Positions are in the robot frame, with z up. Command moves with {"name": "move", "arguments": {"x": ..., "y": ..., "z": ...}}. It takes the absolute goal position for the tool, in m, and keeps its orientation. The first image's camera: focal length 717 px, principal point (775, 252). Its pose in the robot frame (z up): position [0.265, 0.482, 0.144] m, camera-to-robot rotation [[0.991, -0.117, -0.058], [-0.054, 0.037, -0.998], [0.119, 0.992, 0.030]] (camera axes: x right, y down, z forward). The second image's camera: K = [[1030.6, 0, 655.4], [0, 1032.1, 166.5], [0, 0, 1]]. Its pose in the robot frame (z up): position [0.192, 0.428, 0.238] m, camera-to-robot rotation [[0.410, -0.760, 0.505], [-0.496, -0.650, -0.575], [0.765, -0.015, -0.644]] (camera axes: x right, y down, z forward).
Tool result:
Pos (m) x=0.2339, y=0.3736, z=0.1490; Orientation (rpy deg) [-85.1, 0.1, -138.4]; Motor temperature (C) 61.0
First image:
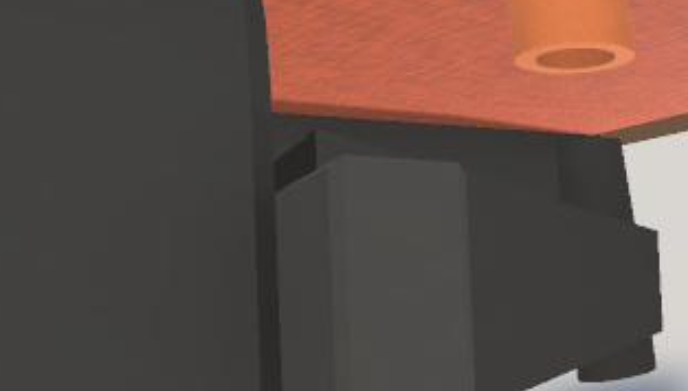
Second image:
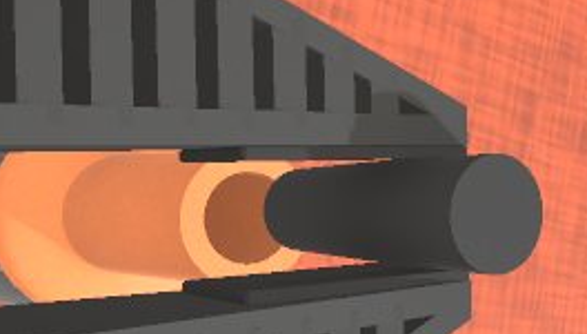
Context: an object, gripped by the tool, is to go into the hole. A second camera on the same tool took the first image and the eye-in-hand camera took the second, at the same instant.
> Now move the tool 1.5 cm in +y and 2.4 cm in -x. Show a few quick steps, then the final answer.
Now at x=0.2339, y=0.3736, z=0.1490
Move by x=-0.0240, y=0.0150, z=0.0000
x: 0.2339 - 0.0240 = 0.2099
y: 0.3736 + 0.0150 = 0.3886
z: 0.1490 + 0.0000 = 0.1490
Answer: {"name": "move", "arguments": {"x": 0.2099, "y": 0.3886, "z": 0.1490}}
